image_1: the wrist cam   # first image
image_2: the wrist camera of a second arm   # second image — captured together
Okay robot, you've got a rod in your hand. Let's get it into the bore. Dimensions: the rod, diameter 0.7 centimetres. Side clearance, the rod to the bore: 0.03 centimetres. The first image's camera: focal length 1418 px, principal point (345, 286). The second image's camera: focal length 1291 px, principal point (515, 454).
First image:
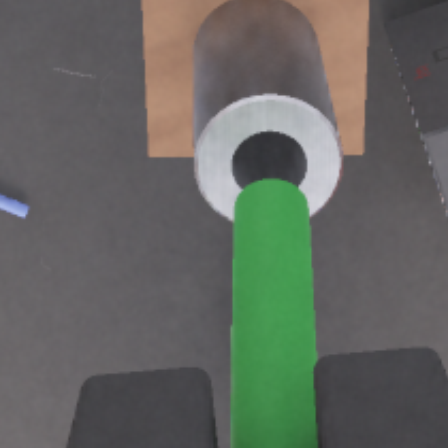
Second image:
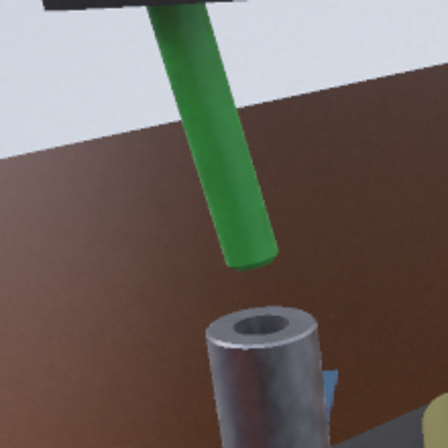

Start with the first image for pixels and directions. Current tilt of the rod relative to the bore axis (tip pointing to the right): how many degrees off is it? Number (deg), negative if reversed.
3.2
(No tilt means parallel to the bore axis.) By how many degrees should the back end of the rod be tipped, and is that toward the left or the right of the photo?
3.2°, toward the right.
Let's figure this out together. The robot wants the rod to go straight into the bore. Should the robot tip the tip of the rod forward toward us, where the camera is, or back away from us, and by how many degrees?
Back away from us, 9.7 degrees.
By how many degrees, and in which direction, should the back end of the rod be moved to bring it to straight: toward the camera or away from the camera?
9.7°, toward the camera
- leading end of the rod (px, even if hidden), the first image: (271, 203)
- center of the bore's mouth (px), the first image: (269, 165)
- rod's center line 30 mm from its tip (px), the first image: (275, 434)
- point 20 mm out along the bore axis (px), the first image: (280, 264)
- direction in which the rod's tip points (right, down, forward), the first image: [-0.05, -0.65, 0.76]
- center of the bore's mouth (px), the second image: (261, 325)
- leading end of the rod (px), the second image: (254, 263)
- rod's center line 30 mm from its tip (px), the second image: (183, 31)
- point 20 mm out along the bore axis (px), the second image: (242, 178)
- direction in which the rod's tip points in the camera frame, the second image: [0.21, 0.89, 0.41]
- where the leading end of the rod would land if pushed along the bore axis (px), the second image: (262, 324)
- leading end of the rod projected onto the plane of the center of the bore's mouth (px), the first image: (267, 164)
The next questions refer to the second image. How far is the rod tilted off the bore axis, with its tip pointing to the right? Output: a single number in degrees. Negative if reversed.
9.3
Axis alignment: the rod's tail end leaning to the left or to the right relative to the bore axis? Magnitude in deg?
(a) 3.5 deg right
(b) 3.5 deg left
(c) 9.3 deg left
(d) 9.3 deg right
c
